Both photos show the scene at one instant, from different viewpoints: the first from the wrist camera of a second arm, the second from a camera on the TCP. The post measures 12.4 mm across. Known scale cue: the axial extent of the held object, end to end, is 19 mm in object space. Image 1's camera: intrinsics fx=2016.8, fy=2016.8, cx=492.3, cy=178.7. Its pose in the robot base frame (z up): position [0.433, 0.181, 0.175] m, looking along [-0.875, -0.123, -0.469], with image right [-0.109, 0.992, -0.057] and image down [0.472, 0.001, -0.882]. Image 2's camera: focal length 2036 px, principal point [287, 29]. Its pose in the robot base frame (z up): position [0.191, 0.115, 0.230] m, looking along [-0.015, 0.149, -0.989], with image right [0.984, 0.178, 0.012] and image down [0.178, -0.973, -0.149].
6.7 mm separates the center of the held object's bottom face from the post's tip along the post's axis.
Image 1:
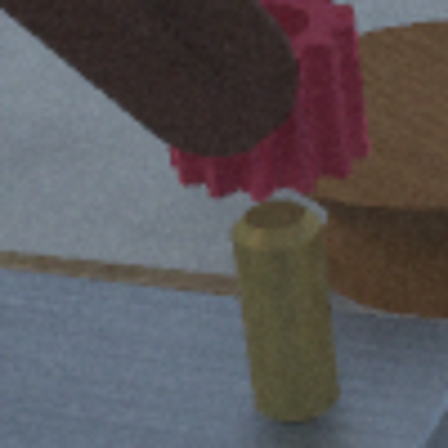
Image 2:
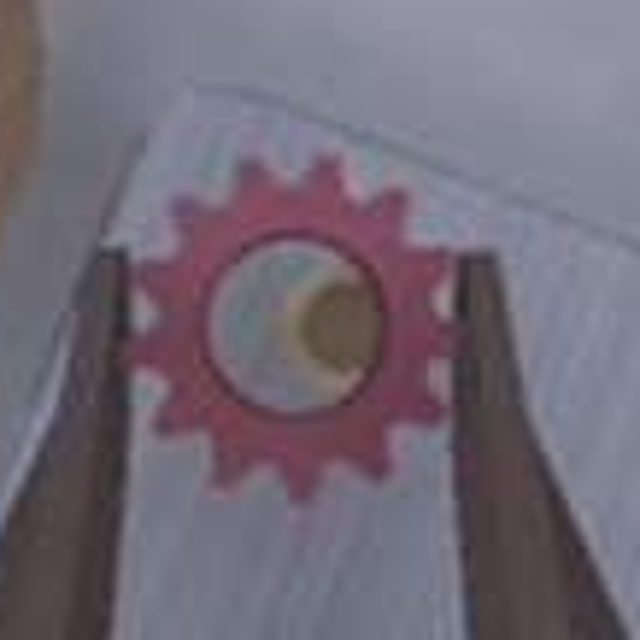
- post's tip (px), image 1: [274, 214]
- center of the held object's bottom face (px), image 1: [271, 154]
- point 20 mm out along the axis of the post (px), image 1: [258, 81]
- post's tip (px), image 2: [346, 327]
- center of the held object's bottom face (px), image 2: [293, 324]
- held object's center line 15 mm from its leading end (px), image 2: [294, 325]
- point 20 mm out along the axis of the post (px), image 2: [357, 325]
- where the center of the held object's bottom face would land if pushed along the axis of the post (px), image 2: [292, 325]
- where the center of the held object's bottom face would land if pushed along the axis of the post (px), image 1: [276, 197]
